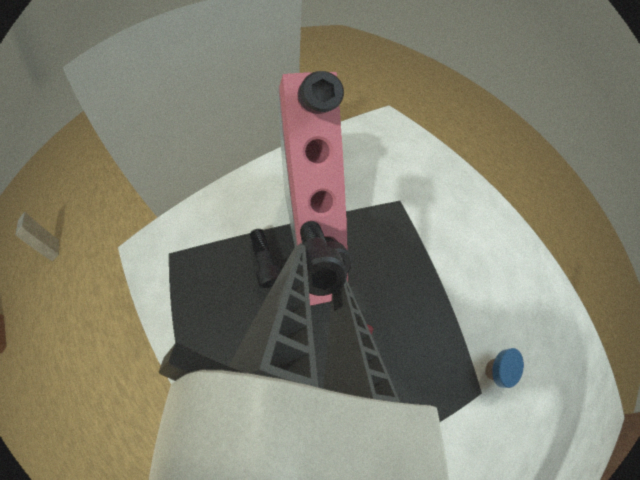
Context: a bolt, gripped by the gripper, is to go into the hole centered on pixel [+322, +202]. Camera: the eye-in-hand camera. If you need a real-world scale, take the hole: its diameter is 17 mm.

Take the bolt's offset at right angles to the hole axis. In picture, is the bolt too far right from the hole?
No
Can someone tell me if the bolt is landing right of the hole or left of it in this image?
It's landing left of it.
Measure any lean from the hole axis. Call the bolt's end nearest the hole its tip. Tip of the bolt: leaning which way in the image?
Right
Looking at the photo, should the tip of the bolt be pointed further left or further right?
It should be pointed further left.
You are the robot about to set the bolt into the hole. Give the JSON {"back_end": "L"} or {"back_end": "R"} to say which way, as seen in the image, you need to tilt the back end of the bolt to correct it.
{"back_end": "R"}
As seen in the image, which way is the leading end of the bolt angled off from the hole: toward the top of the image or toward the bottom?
top
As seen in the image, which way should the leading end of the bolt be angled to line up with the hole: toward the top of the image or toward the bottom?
bottom
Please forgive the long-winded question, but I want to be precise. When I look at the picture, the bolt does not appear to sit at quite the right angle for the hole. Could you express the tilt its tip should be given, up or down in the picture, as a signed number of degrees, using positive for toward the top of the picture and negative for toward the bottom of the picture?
-2°
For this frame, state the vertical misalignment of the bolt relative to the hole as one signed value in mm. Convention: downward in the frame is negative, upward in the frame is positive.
-20 mm
